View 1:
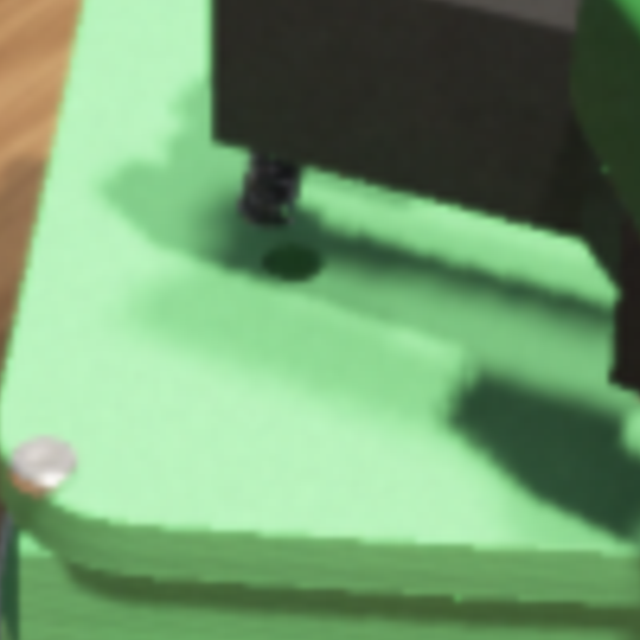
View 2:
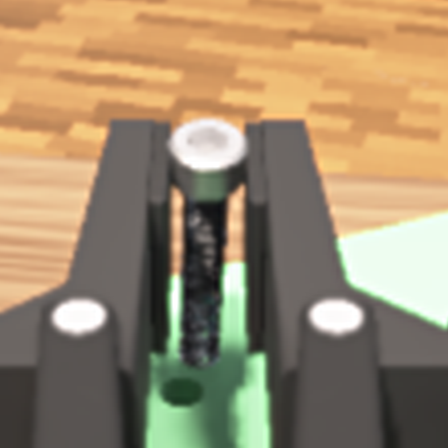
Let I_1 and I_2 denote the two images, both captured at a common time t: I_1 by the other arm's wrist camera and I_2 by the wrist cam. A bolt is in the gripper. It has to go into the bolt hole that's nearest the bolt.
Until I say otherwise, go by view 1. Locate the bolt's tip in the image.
[265, 212]

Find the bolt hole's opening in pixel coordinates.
[293, 263]

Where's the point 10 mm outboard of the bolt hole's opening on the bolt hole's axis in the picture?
[298, 179]

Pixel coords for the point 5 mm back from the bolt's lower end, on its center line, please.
[274, 172]

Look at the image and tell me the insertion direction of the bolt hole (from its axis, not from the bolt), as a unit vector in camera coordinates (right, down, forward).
[0.05, 0.86, 0.51]

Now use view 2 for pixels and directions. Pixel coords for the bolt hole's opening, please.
[181, 392]

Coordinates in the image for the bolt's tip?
[198, 354]

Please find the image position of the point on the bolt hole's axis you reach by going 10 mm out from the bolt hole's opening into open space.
[180, 334]

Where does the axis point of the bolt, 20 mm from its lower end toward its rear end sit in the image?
[203, 246]

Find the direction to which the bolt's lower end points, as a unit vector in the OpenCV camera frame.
[-0.04, 0.81, 0.59]

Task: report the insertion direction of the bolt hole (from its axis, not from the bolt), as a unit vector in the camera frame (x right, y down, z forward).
[0.00, 0.88, 0.47]

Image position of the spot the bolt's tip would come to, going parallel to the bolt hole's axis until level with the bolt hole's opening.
[198, 372]

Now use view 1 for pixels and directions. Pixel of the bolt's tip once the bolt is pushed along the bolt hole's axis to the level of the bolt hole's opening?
[264, 239]

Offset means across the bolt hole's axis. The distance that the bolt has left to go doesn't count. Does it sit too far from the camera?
Yes.

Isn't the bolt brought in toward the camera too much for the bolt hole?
No

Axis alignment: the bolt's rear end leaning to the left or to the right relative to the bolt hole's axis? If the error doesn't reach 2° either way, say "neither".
Right

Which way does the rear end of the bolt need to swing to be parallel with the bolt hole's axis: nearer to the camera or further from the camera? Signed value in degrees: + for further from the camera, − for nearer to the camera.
1
